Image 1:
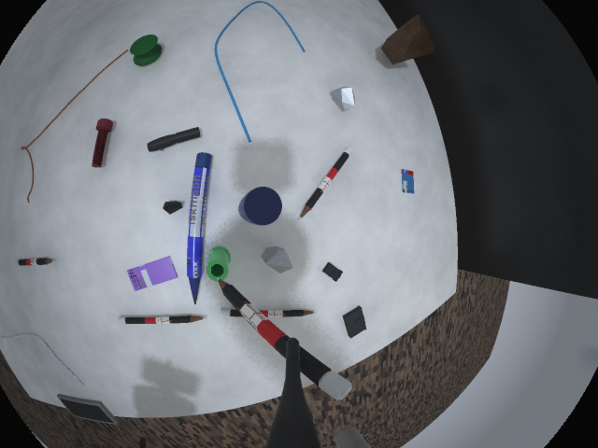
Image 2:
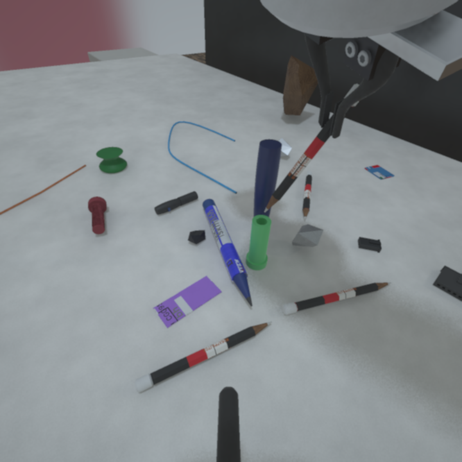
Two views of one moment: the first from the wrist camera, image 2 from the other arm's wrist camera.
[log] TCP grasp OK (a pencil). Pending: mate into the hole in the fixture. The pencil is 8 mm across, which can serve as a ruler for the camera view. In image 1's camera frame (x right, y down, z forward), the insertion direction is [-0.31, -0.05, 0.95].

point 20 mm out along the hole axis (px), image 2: x=264, y=201
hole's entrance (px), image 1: x=217, y=270
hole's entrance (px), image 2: x=261, y=221
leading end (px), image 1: x=217, y=278
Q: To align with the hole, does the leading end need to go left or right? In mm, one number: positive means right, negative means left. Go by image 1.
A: -0.7
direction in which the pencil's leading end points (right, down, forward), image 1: [-0.66, -0.22, 0.72]
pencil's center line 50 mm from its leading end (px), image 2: x=304, y=161
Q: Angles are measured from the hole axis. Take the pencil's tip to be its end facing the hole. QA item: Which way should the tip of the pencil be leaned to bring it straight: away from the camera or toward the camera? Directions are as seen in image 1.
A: The tip should be leaned 6° away from the camera.
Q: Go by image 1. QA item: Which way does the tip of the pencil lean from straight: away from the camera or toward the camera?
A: The tip leans 6° toward the camera.
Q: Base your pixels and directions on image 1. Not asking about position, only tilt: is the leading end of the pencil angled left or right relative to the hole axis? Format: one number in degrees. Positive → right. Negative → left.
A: -25
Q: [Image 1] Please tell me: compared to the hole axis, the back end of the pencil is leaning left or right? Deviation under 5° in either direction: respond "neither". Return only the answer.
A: right
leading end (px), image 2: x=264, y=211
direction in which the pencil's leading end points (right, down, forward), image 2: [-0.46, 0.65, 0.60]
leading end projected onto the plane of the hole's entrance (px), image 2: x=263, y=222
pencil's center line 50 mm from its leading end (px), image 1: x=258, y=321
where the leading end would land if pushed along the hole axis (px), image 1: x=218, y=273
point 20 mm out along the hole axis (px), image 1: x=216, y=279
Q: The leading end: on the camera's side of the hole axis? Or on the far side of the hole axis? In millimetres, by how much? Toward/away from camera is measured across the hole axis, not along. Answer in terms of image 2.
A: camera's side, 1.6 mm
